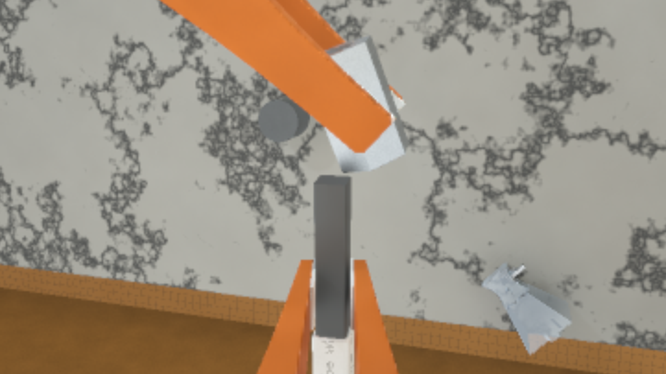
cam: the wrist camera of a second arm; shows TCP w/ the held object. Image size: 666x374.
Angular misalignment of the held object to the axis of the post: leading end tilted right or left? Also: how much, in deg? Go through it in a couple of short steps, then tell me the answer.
Leading end at (376, 157)
30 mm back along its center line: (340, 63)
If it were straight, that would be at (377, 55)
The difference has a component of 36.8 px left
At about 3.52 px/mm, that's 36.8 / 3.52 = 10.5 mm
Its back end leans asin(10.5 / 30) = 20° that way, so its leading end points right
Final answer: right, 20°
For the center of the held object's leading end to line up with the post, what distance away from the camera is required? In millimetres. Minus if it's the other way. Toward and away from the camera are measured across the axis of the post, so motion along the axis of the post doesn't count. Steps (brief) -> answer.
Leading end at (376, 157), post at (332, 180)
Gap along the axis ≈ 5.6 mm
Pushed straight on, it lands at (376, 175)
Its miss has a component of 4.6 px away from the camera
Scale that way ≈ 0.97 px/mm
Offset = 4.6 / 0.97 = 4.7 mm
Final answer: -4.7
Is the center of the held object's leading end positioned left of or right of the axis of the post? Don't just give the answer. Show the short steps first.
Leading end at (376, 157), post at (332, 180)
Gap along the axis ≈ 5.6 mm
Pushed straight on, it lands at (376, 175)
Its miss has a component of 43.4 px right
Scale that way ≈ 3.37 px/mm
Offset = 43.4 / 3.37 = 12.9 mm
Final answer: right
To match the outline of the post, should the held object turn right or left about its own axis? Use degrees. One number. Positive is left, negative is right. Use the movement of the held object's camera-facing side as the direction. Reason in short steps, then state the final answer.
Across its leading end, its midline runs from (346, 166) to (407, 148)
Matched to the post, that would run from (346, 166) to (407, 148)
So it's rolled about 0°
Final answer: 0
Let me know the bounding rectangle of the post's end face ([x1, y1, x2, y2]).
[312, 174, 351, 185]
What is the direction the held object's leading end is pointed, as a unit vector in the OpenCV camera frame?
[0.35, 0.89, 0.28]
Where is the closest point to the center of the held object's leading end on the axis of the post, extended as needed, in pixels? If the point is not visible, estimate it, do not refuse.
(332, 161)
